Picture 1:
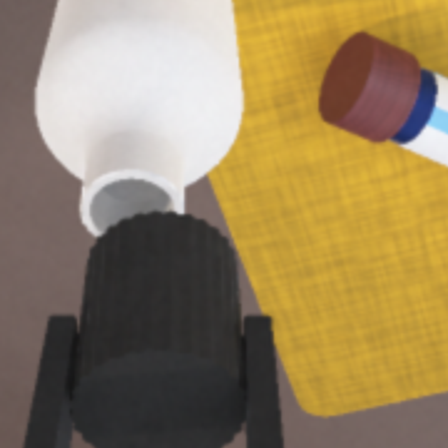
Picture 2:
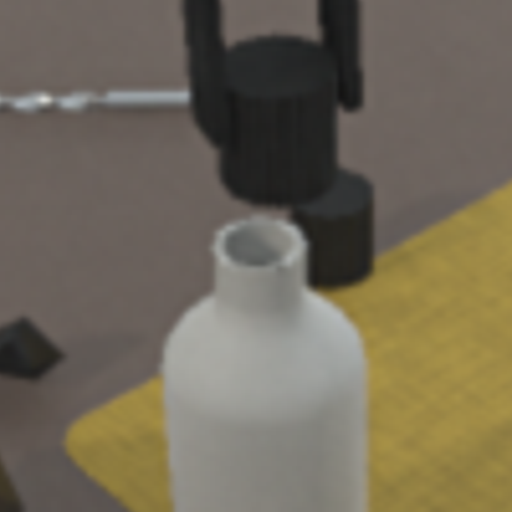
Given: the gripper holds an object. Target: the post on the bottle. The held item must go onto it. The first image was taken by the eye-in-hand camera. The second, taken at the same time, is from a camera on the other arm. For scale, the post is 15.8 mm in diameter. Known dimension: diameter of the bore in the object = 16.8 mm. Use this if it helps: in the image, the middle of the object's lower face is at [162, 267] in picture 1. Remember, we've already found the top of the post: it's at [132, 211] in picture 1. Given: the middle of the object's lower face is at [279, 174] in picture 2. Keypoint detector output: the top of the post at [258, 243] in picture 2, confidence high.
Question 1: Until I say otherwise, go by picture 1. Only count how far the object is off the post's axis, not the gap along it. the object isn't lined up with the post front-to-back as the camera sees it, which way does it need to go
back, away from the camera
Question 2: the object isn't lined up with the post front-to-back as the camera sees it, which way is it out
forward, toward the camera
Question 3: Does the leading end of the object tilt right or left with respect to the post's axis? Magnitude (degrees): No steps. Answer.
0 degrees
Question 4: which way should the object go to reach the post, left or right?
left
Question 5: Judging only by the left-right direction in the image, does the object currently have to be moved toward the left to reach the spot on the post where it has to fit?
Yes
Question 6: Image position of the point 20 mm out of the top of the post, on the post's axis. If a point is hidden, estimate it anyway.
[125, 318]
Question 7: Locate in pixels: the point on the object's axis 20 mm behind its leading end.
[159, 396]
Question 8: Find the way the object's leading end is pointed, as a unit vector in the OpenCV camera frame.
[-0.02, -0.48, 0.88]
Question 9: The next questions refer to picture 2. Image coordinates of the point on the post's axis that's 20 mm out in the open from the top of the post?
[254, 148]
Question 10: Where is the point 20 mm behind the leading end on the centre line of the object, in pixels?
[275, 75]
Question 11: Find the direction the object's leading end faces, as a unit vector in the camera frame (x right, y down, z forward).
[0.04, 0.88, 0.48]
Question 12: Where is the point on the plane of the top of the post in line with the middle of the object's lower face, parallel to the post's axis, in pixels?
[281, 232]
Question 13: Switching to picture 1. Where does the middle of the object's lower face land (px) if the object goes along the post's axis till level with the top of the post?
[163, 204]
